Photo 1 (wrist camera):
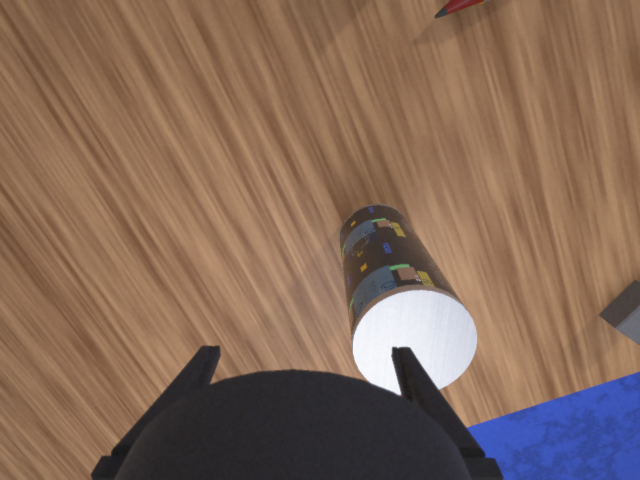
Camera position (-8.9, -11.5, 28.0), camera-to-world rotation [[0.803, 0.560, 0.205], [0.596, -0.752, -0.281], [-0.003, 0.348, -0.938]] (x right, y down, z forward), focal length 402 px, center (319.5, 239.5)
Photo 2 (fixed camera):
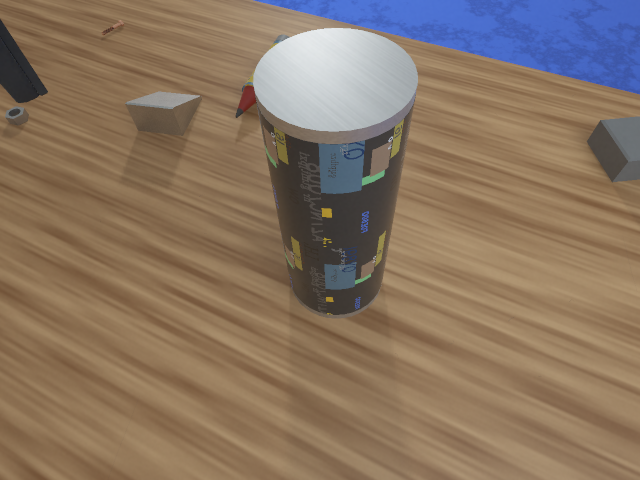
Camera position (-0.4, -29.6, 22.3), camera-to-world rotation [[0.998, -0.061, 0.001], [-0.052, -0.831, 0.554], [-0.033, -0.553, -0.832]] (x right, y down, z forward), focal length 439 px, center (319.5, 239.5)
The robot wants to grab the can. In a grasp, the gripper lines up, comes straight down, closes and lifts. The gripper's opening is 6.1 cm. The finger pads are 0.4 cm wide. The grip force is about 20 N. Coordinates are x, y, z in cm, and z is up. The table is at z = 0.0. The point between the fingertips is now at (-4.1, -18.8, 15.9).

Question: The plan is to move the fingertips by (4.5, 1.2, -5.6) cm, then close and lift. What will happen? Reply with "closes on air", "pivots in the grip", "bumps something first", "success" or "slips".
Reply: success

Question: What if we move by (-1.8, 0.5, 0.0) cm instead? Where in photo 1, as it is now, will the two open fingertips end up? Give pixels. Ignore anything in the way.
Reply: (183, 314) and (360, 315)

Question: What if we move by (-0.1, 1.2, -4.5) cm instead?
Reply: (257, 270) and (391, 271)

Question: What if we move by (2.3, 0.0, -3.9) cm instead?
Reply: (282, 323) and (415, 324)

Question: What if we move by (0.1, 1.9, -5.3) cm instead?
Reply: (270, 254) and (400, 255)
